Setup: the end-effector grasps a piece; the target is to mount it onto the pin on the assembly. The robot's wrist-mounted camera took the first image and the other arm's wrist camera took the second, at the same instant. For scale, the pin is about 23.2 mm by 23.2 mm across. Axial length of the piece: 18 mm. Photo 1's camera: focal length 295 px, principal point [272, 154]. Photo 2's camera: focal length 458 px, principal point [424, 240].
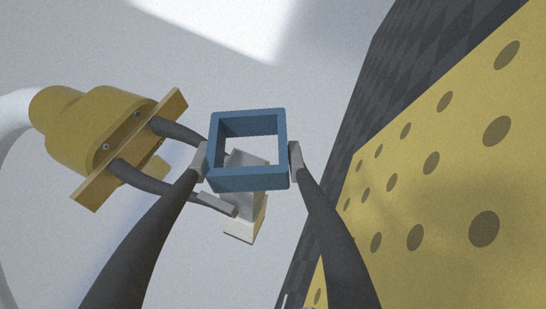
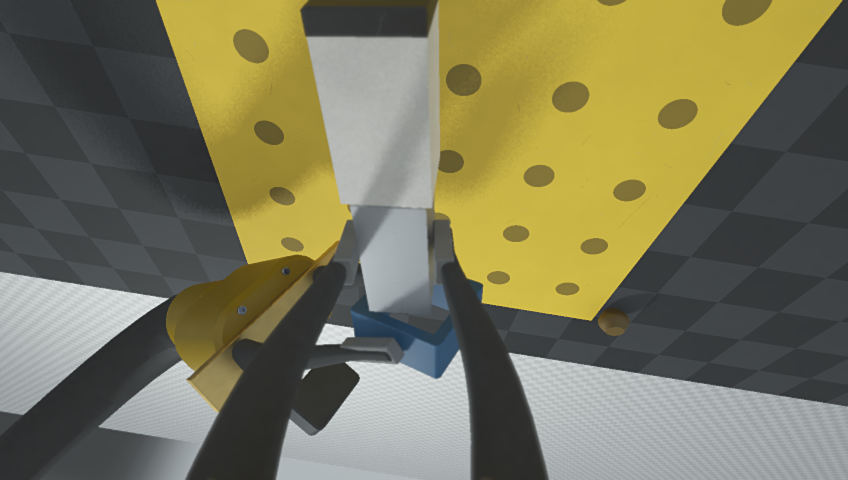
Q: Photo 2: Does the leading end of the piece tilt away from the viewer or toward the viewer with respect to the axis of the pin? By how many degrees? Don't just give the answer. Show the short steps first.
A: Leading end at [418, 296]
10 mm back along its center line: [419, 313]
If it were straight, that would be at [419, 311]
The difference has a component of 3.1 px toward the viewer
At about 1.9 px/mm, that's 3.1 / 1.9 = 1.6 mm
Its tail end leans asin(1.6 / 10) = 9° that way, so its leading end points away from the viewer
Answer: 9° away
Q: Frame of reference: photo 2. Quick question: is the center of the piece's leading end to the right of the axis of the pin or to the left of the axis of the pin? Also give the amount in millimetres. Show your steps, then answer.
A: Leading end at [418, 296], pin at [404, 292]
Gap along the axis ≈ 4.9 mm
Pushed straight on, it lands at [418, 288]
Its miss has a component of 14.2 px to the right
Scale that way ≈ 2.49 px/mm
Offset = 14.2 / 2.49 = 5.7 mm
Answer: 5.7 mm right
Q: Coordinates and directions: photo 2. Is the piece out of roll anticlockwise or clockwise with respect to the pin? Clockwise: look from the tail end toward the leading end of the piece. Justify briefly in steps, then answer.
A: Across its leading end, its midline runs from [377, 280] to [463, 313]
Matched to the pin, that would run from [370, 292] to [468, 299]
So it's rolled about 23° anticlockwise
Answer: anticlockwise
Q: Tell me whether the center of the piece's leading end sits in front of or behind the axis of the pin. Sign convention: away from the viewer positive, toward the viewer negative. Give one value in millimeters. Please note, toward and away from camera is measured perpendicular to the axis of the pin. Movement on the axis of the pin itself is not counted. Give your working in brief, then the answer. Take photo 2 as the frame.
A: Photo 2: leading end at [418, 296], pin at [404, 292]
Photo 1: leading end at [251, 158], pin at [243, 168]
Let g be the gap along the axis, d the offset away from photo 2's camera, and s the offset to the right in photo 2
s ≈ 5.7 mm
In photo 2 it looks 1.9 mm out along the axis: 0.64 g - 0.77 d + 0.02 s = 1.9
In photo 1 it looks 4.8 mm across the axis (right is positive): 0.8 d + 0.6 s = 4.8
Solving: g = 4.9 mm, d = 1.7 mm
Answer: +1.7
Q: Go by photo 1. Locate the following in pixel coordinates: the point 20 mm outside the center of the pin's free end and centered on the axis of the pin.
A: [243, 150]
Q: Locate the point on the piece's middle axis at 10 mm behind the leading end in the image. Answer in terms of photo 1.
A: [249, 148]
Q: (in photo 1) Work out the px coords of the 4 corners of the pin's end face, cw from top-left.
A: [235, 149], [265, 161], [252, 189], [220, 176]
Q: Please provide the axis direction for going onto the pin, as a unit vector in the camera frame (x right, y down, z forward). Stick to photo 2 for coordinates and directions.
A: [-0.03, -0.72, -0.69]
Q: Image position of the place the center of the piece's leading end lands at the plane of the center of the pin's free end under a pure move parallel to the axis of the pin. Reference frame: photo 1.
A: [251, 163]
